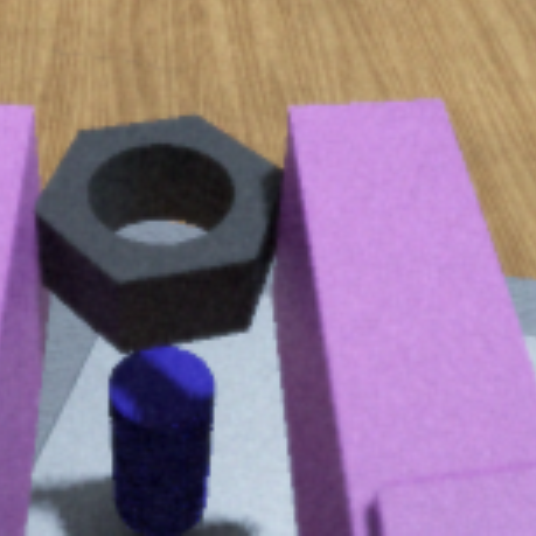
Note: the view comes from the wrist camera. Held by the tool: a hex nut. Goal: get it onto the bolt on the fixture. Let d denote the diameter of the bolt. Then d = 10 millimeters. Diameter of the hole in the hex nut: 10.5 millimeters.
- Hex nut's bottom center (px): [161, 267]
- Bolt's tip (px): [161, 383]
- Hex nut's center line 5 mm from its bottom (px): [161, 224]
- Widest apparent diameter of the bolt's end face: 107 px
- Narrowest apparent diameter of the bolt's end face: 81 px
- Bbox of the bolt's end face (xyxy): [108, 344, 214, 425]
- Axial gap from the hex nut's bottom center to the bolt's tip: 19.9 mm
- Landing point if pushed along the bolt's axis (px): [160, 406]
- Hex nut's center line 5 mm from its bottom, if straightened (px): [161, 224]
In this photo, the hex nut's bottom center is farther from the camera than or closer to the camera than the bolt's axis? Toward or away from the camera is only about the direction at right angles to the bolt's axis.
Closer
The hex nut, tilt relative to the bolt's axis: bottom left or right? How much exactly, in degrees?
0°
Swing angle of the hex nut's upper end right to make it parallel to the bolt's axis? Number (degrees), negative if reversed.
0
